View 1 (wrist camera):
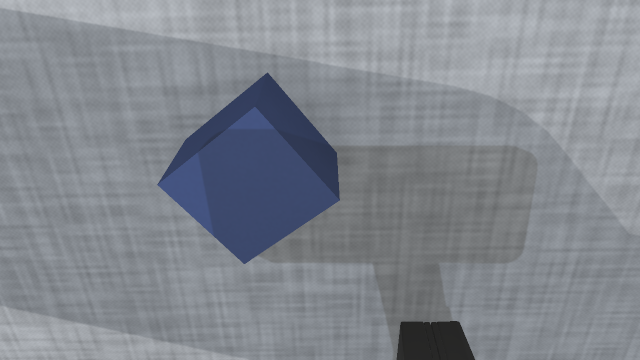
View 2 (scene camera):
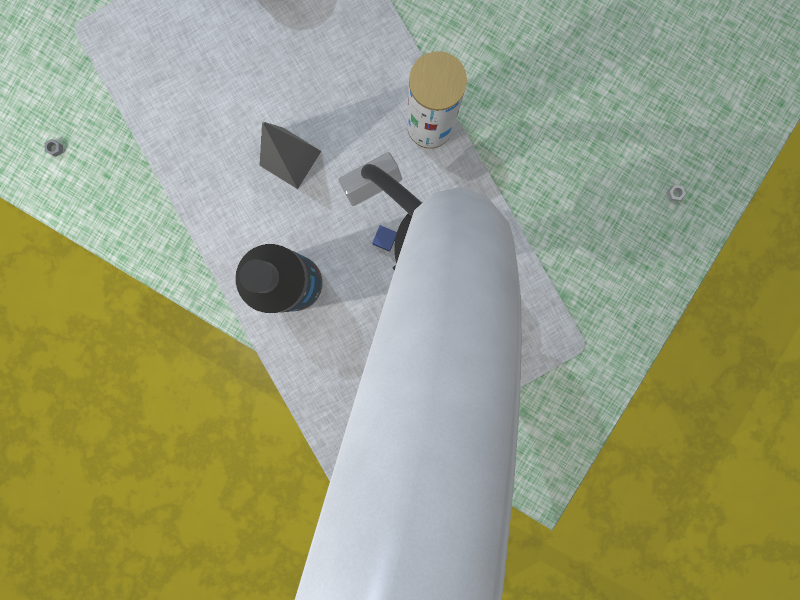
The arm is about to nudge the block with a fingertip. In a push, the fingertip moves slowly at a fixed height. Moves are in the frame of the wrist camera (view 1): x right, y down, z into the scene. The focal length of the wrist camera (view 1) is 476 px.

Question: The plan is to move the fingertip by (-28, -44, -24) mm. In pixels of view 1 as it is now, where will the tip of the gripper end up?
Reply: (294, 148)

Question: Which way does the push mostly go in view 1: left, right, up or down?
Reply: up

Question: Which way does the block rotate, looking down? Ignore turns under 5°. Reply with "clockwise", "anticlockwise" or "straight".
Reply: anticlockwise

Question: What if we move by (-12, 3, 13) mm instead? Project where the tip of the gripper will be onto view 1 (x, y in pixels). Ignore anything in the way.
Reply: (365, 343)

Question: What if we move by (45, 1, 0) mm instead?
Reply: (624, 357)

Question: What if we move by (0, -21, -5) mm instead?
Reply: (430, 264)
